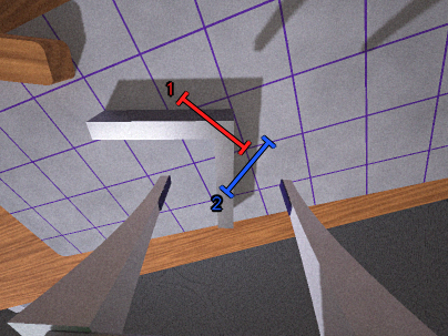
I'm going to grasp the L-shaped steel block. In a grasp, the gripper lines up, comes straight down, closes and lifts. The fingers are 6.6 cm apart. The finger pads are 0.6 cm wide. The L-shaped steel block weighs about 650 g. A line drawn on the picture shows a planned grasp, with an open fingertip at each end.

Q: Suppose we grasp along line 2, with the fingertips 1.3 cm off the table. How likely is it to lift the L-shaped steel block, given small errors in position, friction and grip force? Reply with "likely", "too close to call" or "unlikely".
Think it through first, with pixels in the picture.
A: Open fingertips: [226, 191] and [268, 142]
Way in: a finger hits the L-shaped steel block at [228, 202].
Answer: unlikely
